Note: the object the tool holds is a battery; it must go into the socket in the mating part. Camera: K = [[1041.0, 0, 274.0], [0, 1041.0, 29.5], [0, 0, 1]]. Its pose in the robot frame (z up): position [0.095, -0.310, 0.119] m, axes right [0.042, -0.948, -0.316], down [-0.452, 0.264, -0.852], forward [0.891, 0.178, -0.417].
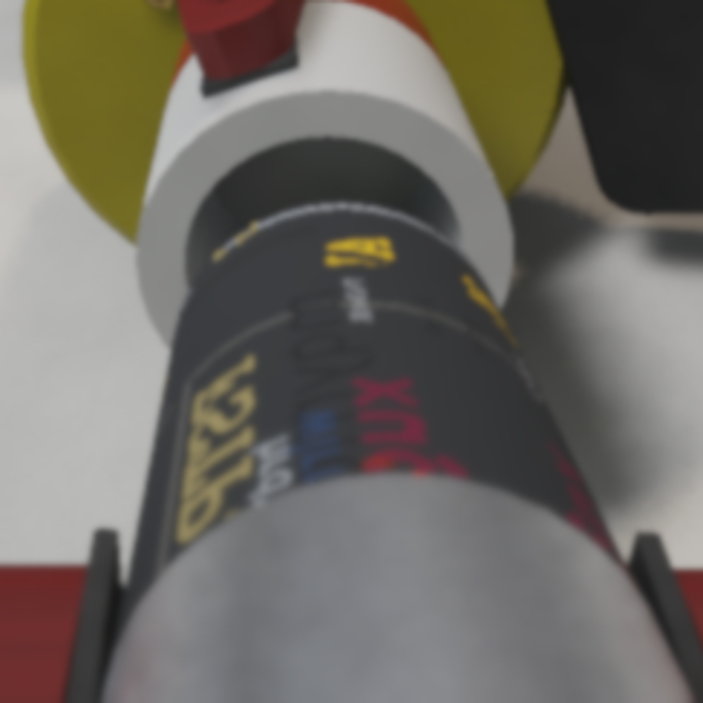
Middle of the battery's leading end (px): [337, 357]
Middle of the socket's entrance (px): [324, 264]
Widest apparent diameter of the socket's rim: 280 px
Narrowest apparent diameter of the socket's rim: 243 px
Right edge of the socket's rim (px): [464, 251]
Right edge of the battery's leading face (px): [502, 341]
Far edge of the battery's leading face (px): [353, 506]
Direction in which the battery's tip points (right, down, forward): [-0.01, -0.18, 0.98]
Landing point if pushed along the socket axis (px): [326, 242]
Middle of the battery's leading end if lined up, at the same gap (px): [335, 382]
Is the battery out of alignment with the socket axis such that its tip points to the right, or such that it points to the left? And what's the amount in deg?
Left, 0.9°
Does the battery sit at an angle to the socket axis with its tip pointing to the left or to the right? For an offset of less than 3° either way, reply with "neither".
neither
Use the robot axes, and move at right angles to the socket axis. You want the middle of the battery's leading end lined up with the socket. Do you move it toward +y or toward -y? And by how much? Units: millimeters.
+y, 1 mm
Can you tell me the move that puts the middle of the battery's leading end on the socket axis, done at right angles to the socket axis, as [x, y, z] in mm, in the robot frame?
[-0.3, 0.8, -2.2]
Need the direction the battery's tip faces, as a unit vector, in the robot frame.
[0.96, 0.13, -0.26]
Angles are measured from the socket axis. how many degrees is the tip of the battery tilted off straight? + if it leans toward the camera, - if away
-8.9°
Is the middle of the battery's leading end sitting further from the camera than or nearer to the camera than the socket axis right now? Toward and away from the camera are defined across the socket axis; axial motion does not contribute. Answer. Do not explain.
Nearer
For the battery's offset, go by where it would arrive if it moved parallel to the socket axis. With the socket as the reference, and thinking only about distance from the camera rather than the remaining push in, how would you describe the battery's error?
Closer to the camera than the target
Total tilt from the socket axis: 8.9°
